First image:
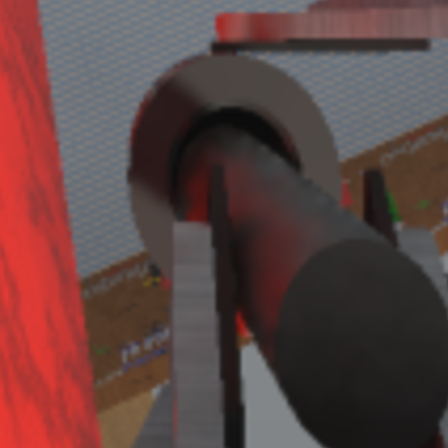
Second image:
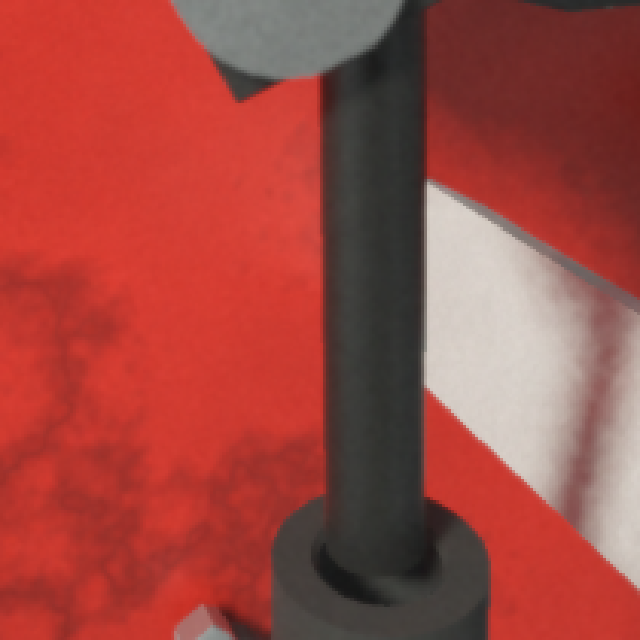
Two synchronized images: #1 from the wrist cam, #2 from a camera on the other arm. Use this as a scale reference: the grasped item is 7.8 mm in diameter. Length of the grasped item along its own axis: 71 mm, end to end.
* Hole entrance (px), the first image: [234, 178]
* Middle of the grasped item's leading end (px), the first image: [226, 184]
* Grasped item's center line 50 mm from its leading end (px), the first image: [305, 278]
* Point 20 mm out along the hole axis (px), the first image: [249, 198]
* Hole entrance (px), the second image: [380, 555]
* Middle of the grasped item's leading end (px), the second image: [375, 541]
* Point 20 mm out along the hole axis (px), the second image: [384, 316]
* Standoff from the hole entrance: 0.7 mm
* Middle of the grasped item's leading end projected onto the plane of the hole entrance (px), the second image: [374, 549]
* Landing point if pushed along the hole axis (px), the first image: [225, 183]
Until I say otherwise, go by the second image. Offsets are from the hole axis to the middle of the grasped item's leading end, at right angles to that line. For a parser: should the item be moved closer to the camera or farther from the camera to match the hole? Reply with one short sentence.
It should be moved closer to the camera.
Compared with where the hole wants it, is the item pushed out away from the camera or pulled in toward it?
Pushed out
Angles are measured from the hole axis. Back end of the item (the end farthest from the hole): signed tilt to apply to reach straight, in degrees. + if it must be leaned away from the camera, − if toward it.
2°
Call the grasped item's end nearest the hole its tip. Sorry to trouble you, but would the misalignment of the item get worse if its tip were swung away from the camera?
Yes
